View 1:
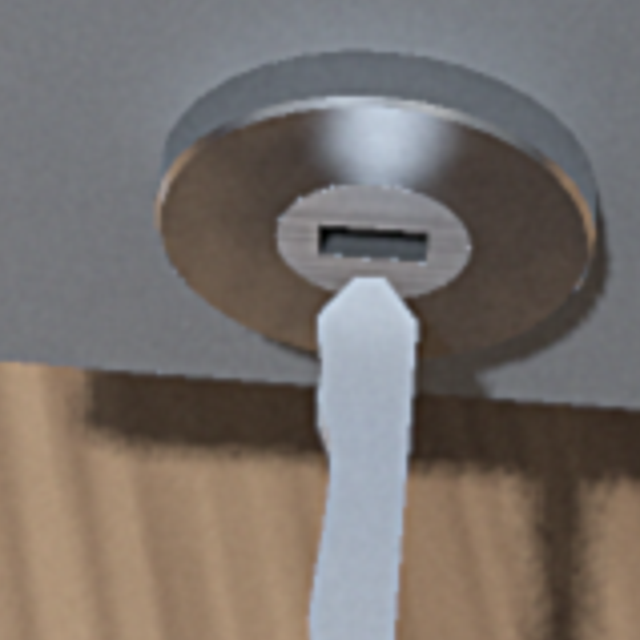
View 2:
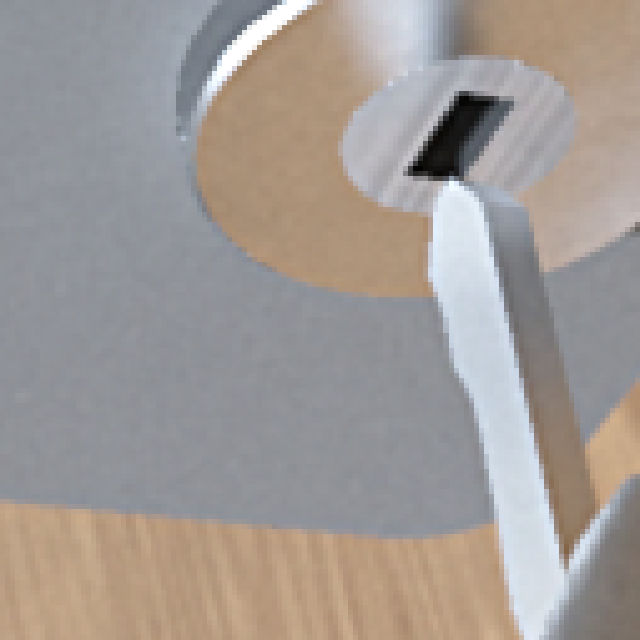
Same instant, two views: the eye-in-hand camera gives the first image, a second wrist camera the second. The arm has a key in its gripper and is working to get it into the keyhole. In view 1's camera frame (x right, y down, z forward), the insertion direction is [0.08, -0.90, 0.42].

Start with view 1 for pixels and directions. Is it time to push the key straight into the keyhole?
Yes. It's lined up and straight, so push it straight in.
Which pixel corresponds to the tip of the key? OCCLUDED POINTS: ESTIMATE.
(369, 289)
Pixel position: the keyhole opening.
(373, 243)
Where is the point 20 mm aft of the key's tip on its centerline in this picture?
(345, 578)
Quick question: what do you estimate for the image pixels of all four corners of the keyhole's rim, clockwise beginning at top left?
(318, 223), (429, 231), (426, 262), (318, 254)
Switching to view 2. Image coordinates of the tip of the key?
(466, 194)
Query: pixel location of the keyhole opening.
(459, 137)
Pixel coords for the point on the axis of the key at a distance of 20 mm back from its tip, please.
(541, 530)
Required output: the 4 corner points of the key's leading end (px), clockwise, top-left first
(450, 178), (497, 186), (481, 209), (435, 201)
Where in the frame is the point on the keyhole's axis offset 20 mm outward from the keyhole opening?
(533, 467)
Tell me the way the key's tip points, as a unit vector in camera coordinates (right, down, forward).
[-0.20, -0.86, 0.48]
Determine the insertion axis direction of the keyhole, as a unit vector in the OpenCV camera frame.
[-0.20, -0.86, 0.47]
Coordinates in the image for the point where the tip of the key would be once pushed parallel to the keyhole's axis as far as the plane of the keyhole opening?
(453, 136)
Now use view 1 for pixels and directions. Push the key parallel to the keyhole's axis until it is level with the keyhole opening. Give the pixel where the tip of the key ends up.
(374, 239)
